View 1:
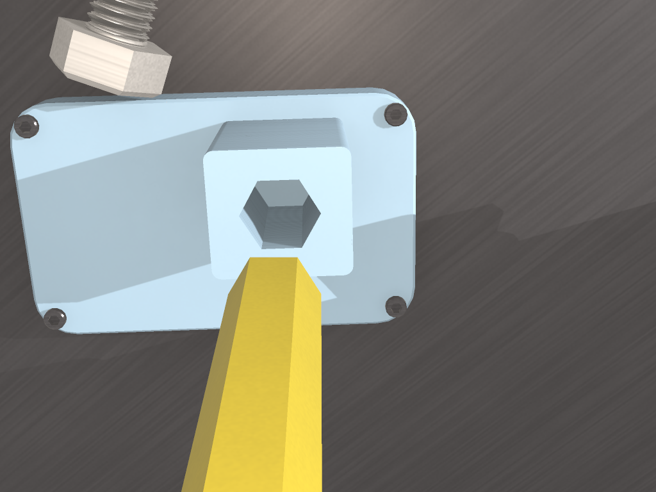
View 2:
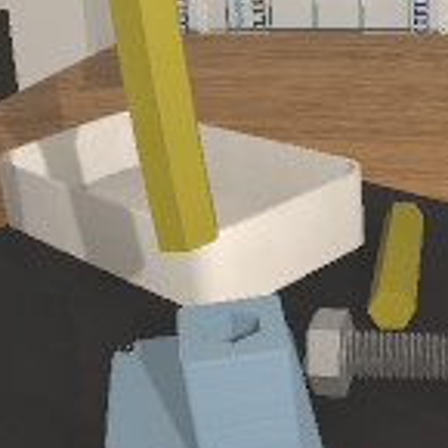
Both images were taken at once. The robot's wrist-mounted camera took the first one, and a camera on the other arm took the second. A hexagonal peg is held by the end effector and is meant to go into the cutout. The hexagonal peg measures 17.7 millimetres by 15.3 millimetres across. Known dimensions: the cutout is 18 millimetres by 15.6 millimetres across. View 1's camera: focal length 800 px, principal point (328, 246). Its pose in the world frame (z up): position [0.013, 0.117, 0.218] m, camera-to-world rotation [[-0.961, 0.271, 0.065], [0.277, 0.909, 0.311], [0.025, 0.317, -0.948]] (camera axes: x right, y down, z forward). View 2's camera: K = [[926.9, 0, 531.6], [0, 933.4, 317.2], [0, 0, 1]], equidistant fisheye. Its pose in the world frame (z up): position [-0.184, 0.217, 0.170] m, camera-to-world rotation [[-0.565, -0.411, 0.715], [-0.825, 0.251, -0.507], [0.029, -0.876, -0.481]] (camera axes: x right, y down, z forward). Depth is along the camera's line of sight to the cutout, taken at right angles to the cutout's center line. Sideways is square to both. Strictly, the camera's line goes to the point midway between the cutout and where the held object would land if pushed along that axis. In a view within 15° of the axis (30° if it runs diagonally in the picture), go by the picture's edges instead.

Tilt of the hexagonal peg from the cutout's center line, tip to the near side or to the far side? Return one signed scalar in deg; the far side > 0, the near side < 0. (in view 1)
-5

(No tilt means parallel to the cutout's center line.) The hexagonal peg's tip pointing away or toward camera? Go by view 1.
toward

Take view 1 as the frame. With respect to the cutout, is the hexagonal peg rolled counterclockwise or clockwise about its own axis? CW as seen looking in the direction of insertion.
clockwise

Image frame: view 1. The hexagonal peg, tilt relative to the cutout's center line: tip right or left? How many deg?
0°

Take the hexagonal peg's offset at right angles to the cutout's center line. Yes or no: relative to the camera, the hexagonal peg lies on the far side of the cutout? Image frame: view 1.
Yes

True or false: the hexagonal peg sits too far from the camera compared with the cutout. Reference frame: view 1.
True
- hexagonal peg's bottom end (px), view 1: (274, 294)
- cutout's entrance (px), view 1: (280, 214)
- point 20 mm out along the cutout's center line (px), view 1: (276, 243)
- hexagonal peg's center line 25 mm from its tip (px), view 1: (266, 363)
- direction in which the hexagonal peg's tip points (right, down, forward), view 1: [-0.01, -0.39, 0.92]
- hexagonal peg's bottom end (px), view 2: (189, 239)
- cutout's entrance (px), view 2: (231, 326)
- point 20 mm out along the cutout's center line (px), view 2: (222, 259)
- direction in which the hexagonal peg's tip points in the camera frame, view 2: [0.05, 0.87, 0.49]
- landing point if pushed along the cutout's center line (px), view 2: (202, 330)
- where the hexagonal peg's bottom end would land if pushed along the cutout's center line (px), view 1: (279, 249)
